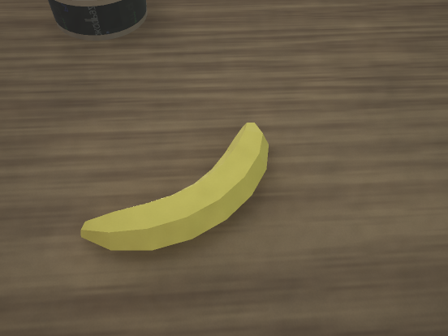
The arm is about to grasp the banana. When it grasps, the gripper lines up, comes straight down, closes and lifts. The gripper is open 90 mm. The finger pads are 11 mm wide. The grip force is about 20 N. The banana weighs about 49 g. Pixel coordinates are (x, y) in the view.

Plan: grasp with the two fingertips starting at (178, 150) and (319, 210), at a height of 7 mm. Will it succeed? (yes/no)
yes
